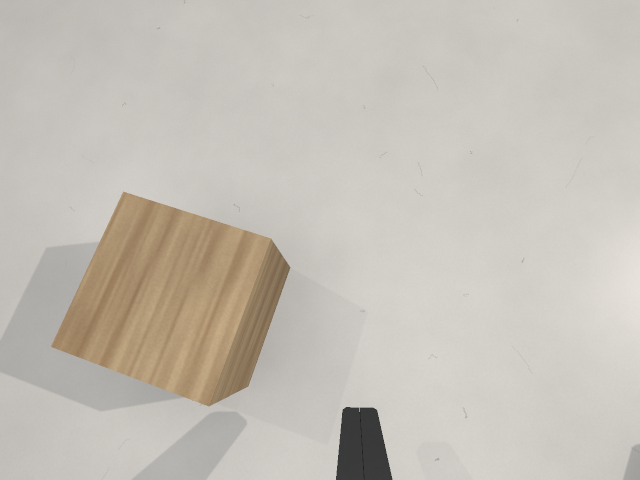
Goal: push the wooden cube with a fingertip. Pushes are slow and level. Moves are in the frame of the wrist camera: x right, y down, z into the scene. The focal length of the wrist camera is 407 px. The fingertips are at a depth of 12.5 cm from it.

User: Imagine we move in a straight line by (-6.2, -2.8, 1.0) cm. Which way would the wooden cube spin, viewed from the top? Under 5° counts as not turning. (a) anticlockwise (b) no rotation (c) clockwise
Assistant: c

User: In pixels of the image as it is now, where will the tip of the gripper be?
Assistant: (168, 315)

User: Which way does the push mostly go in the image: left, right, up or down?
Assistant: left
